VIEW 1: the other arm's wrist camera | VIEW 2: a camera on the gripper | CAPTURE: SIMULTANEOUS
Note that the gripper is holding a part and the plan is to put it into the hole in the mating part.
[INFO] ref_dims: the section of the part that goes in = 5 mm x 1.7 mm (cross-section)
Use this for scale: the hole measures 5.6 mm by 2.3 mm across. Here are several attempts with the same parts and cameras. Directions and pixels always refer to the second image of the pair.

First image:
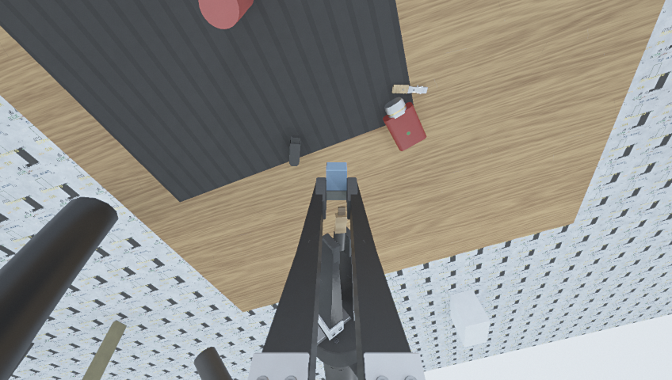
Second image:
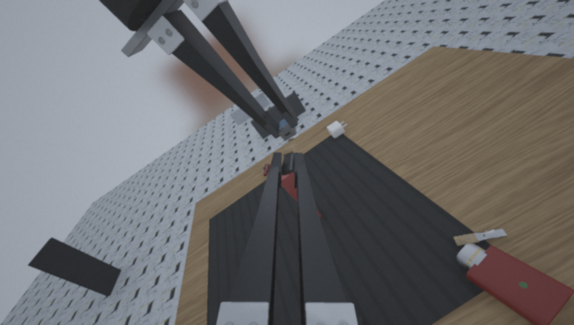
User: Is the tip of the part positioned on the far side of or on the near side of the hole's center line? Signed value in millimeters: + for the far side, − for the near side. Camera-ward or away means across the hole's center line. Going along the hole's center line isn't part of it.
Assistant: -2
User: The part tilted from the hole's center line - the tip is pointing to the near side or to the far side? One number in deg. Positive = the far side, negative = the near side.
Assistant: 0.4
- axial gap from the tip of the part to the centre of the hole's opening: 10 mm

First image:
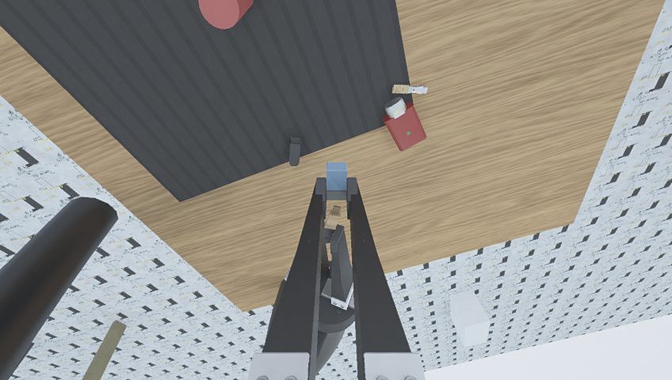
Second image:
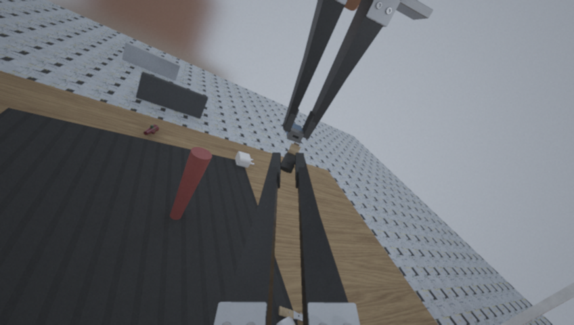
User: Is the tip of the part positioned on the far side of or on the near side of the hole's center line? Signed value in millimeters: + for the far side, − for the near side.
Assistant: 2
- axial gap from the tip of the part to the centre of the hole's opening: 11 mm

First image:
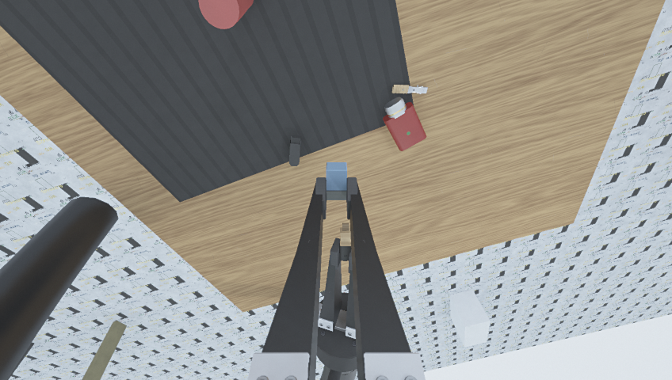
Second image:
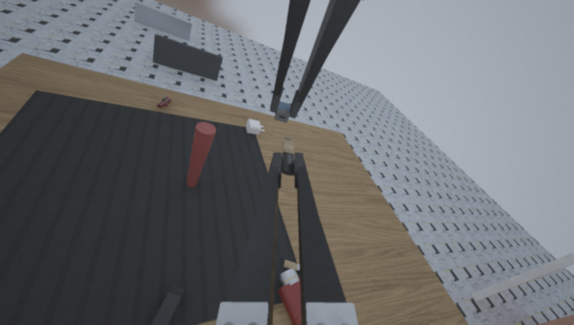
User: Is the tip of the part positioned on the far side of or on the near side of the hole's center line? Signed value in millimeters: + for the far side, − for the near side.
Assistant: 4
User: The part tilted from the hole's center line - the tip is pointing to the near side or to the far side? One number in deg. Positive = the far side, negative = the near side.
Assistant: -1.2
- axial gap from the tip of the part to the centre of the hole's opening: 28 mm
